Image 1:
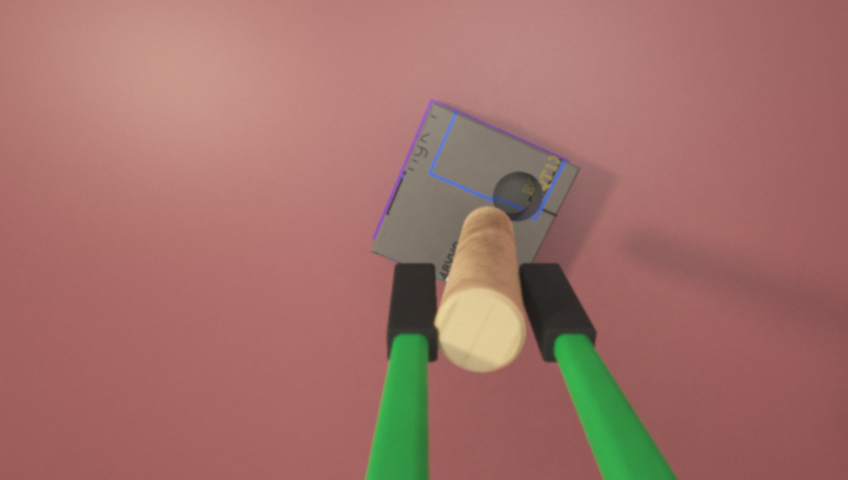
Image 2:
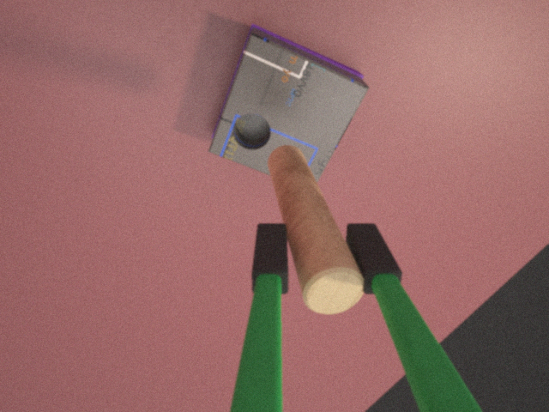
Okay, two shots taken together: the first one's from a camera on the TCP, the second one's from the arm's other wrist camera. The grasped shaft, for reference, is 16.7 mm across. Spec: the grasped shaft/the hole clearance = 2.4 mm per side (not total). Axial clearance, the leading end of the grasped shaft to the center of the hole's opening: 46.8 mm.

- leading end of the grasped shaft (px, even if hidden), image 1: (487, 230)
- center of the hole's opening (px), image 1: (517, 196)
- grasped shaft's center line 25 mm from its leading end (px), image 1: (486, 250)
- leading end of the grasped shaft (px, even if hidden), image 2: (285, 161)
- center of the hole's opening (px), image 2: (251, 132)
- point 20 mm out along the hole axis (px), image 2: (249, 145)
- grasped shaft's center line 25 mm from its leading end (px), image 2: (295, 188)
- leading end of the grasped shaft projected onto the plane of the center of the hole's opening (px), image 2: (284, 126)
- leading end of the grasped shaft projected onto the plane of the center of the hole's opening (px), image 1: (474, 204)
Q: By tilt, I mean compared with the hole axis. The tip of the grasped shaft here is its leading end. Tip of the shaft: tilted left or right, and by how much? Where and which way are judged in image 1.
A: Right by 8°
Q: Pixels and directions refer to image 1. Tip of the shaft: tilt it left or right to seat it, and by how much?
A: Left by 8°
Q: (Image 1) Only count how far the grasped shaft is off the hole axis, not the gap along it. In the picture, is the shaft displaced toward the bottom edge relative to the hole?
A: Yes
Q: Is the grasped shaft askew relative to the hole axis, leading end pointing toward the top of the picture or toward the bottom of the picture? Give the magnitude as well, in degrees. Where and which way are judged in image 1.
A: 0°
